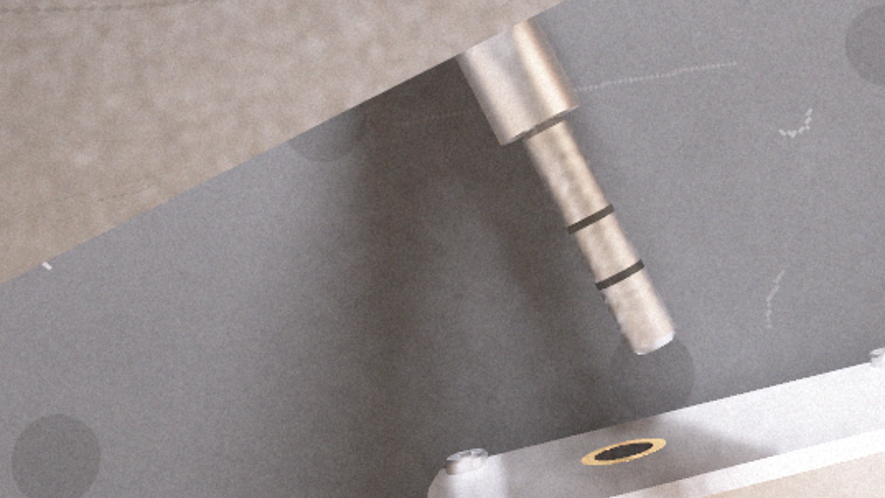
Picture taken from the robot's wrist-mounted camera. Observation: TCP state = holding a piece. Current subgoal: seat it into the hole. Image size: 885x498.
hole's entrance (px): (623, 451)
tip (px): (656, 345)
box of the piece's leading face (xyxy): [640, 337, 673, 354]
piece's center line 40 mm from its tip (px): (504, 53)
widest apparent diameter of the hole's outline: 61 px
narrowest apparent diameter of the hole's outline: 13 px
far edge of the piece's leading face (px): (655, 343)
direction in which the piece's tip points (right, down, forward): [0.46, 0.88, -0.14]
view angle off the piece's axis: 82°
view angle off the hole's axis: 78°
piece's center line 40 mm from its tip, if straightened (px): (578, 26)
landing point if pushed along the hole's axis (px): (678, 432)
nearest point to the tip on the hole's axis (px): (602, 362)
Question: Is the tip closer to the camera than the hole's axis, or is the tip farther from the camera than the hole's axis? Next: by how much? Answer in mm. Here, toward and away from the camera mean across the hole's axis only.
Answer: farther, 3.8 mm
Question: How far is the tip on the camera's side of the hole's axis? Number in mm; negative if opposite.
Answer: -3.8
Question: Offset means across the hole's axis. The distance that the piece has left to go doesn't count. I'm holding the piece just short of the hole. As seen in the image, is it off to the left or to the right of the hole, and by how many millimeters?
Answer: To the right, 6.8 mm
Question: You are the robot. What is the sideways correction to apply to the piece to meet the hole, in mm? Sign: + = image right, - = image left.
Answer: -6.8 mm
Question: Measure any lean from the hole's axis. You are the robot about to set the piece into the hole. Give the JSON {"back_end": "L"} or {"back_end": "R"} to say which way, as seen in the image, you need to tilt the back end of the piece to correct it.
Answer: {"back_end": "R"}
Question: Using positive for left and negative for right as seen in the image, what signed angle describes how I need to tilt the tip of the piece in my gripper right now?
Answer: 14°
